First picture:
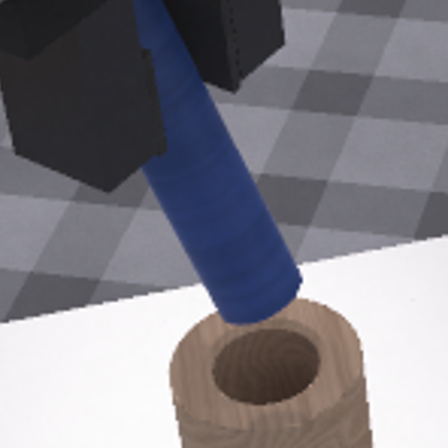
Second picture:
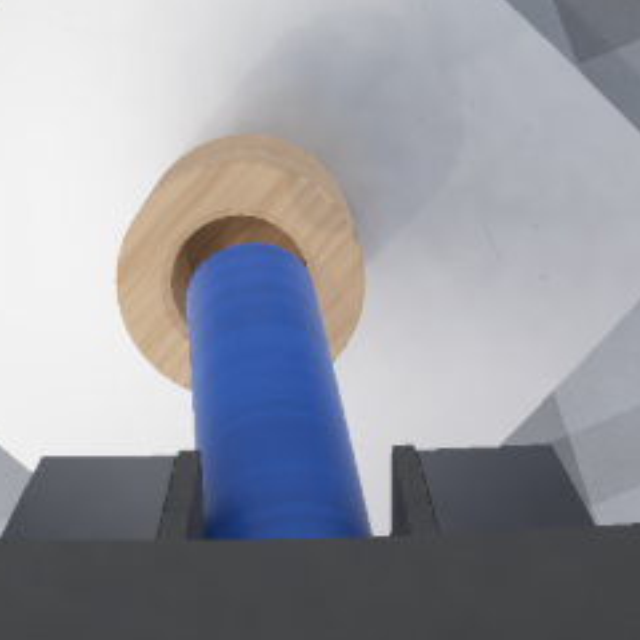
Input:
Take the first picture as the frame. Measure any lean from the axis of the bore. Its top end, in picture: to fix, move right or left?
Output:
right

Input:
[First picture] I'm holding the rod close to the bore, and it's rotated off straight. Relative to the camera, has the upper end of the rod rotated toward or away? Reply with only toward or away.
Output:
away

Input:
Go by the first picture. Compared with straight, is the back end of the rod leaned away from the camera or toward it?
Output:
Away from the camera

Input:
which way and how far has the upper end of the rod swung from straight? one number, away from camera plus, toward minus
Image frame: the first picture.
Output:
+8°

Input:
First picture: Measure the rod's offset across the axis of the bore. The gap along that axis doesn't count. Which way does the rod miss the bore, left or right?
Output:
right

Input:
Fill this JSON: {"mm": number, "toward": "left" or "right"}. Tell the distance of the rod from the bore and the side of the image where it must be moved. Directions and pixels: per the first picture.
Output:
{"mm": 1, "toward": "left"}

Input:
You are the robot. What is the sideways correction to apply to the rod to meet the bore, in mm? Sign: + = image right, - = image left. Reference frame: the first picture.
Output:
-1 mm

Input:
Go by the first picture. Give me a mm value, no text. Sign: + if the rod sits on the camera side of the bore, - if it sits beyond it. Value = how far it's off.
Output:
4

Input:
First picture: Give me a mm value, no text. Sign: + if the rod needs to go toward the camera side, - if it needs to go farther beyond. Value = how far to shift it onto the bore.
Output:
-4

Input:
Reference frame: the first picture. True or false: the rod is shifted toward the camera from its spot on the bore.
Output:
True
